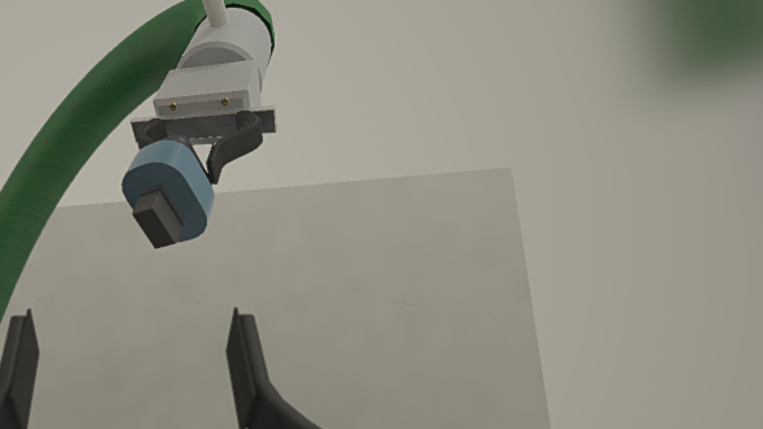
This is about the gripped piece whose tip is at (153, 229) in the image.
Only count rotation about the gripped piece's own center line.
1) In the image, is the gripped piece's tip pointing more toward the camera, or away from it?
Toward
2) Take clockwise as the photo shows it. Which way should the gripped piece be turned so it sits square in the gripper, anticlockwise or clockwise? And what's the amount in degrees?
18° clockwise
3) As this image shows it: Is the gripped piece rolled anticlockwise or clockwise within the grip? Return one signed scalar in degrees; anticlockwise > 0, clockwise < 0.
18
